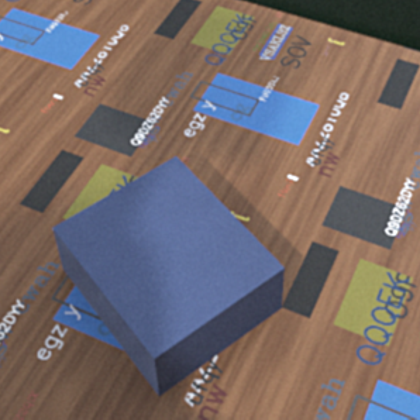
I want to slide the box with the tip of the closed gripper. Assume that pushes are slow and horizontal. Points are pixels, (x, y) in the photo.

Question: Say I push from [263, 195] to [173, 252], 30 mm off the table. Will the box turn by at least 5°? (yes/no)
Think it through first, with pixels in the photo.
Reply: In the photo, it goes mostly left.
The center of mass is at [168, 268]. Projected to the push's height, it's at [167, 256].
The push's line passes through the center of mass.
Pushing left, through the center of mass, slides it with almost no turn.
Answer: no
